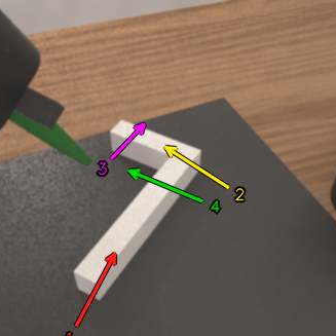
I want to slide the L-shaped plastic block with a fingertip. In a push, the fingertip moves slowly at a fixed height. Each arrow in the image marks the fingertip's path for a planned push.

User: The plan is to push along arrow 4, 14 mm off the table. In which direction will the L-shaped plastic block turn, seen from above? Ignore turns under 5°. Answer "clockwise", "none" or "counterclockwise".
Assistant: counterclockwise
